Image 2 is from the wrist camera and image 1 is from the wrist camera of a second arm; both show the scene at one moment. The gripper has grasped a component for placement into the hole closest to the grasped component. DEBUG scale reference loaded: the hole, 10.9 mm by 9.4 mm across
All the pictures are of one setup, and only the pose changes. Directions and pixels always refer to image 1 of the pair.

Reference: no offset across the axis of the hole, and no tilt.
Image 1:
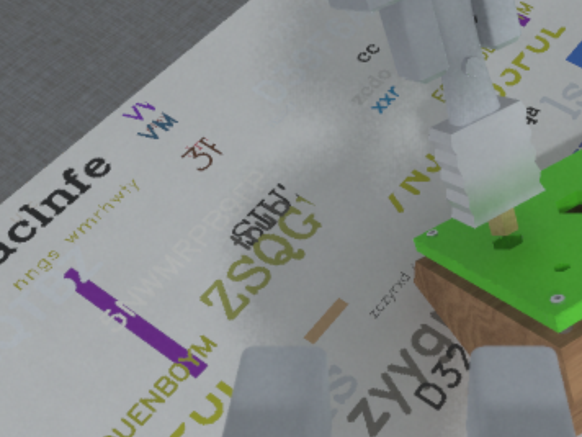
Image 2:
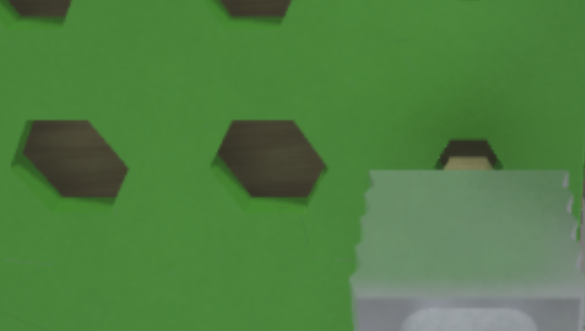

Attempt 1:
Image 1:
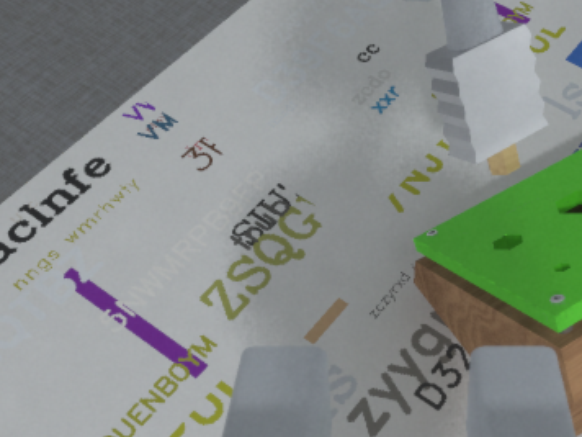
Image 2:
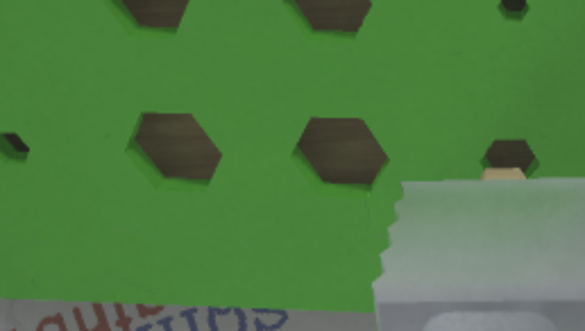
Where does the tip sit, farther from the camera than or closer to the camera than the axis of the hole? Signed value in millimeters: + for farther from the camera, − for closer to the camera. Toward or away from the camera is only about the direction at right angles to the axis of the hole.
-8.2
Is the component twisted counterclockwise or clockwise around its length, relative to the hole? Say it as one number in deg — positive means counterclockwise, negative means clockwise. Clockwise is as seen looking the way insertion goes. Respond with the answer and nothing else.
+3
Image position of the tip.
(504, 168)

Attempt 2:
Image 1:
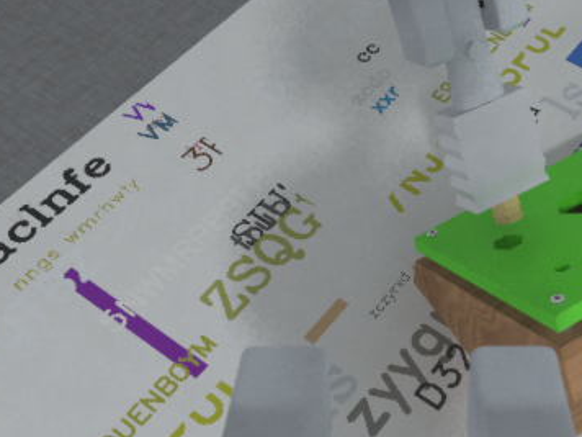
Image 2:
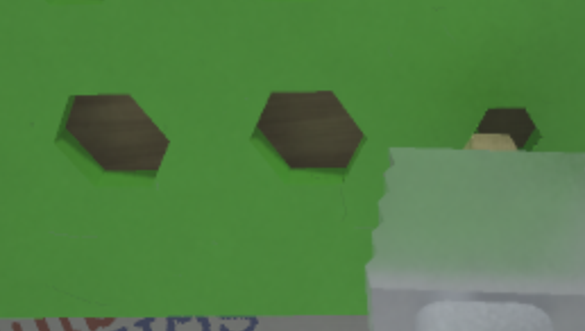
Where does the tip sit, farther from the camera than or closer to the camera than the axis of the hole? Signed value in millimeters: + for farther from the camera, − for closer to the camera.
+1.0
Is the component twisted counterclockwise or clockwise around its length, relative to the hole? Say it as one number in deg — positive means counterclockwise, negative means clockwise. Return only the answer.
-2
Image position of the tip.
(509, 218)

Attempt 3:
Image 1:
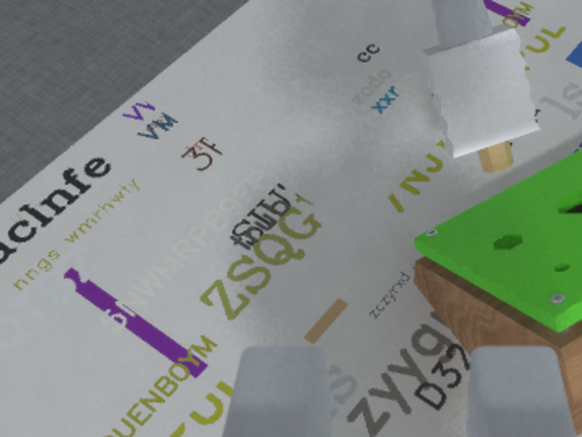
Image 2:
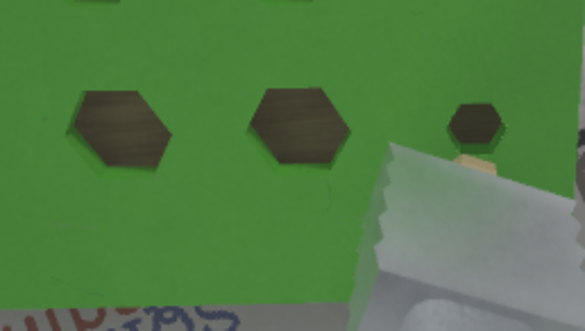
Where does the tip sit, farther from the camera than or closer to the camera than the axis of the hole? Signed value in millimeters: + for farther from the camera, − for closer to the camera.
-0.4
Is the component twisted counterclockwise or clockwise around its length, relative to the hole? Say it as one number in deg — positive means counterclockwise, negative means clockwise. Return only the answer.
-19
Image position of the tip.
(498, 167)

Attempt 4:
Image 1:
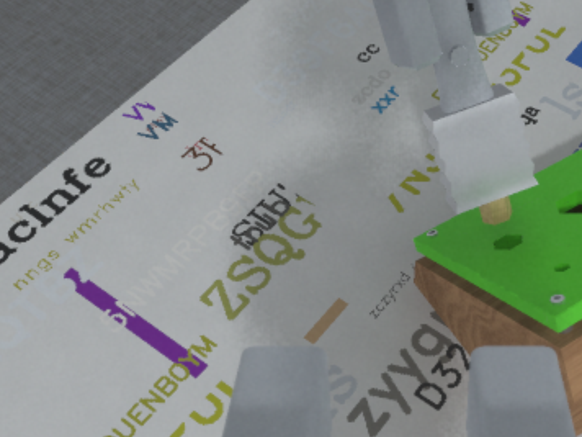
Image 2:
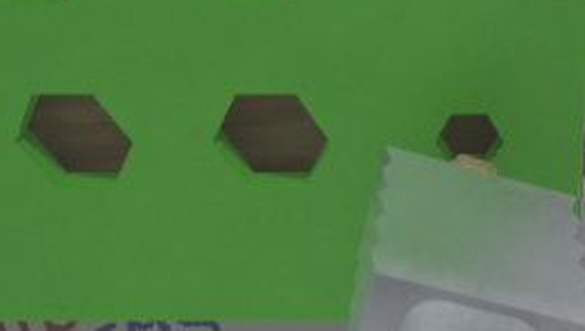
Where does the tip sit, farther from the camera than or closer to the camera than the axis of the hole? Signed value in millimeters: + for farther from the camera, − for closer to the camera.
+2.4
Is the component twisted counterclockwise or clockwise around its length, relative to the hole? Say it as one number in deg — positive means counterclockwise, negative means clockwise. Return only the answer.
-17
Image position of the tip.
(498, 217)
